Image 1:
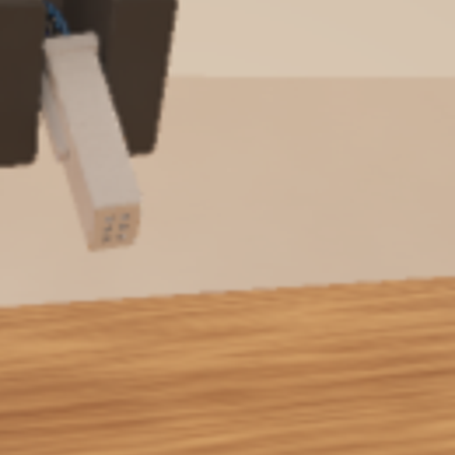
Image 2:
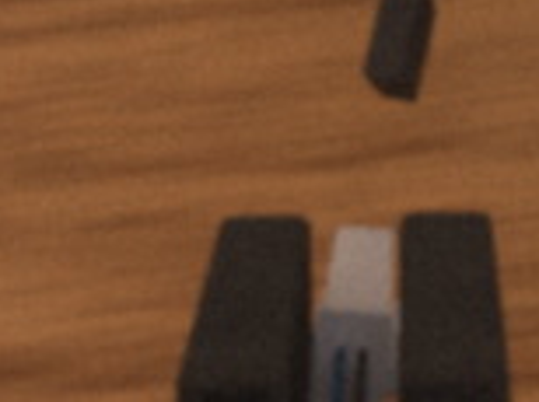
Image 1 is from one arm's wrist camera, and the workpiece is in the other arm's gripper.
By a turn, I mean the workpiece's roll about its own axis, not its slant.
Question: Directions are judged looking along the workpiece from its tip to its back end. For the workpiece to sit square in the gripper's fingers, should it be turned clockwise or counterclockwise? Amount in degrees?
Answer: 5 degrees clockwise
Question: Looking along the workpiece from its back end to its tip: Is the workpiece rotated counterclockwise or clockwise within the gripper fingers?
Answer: Clockwise
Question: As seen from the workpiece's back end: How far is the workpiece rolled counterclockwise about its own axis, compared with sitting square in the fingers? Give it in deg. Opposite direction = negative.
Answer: -5
